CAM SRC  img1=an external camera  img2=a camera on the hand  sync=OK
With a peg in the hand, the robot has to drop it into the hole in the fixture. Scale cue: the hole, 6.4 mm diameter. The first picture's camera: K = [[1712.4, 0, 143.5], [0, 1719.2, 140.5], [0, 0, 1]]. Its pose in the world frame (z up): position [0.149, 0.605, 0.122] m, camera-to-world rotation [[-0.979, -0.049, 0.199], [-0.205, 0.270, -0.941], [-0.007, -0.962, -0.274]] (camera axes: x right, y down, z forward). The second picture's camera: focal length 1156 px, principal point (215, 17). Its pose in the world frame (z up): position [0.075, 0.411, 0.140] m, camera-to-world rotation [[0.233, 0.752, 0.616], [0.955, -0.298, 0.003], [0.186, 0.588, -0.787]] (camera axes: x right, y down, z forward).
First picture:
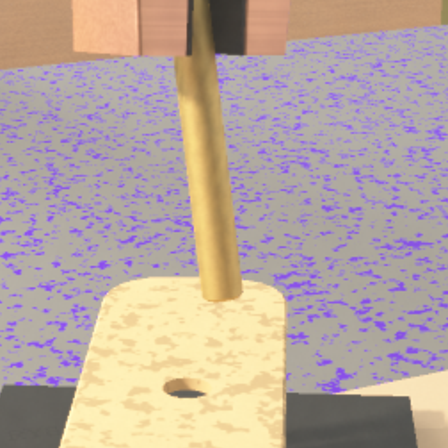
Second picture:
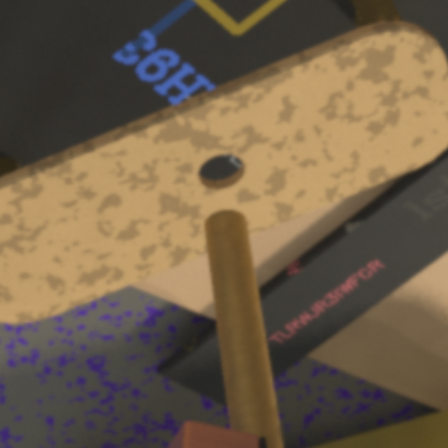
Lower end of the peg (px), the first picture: (222, 297)
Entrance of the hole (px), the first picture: (187, 387)
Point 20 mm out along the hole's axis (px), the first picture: (187, 239)
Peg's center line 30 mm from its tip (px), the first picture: (194, 61)
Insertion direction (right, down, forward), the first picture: [0.01, 0.96, 0.27]
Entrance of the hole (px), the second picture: (221, 172)
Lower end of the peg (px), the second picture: (224, 219)
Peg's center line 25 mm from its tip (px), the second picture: (253, 414)
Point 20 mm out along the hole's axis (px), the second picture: (253, 288)
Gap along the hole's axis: 12.3 mm
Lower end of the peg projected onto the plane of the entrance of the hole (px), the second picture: (206, 151)
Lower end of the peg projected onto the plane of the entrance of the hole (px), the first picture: (222, 387)
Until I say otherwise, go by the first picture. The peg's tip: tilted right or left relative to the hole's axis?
Right
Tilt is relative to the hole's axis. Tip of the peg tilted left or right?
Right
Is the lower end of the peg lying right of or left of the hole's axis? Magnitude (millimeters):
Right, 4.5 mm
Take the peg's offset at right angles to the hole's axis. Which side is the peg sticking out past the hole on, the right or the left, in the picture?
right
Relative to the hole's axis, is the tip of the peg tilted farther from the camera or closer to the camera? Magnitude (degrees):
Closer, 7 deg
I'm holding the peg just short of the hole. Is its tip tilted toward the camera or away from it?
Toward the camera.
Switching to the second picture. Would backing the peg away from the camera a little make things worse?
No
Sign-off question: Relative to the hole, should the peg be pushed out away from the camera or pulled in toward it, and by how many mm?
Out away from the camera, 4.4 mm
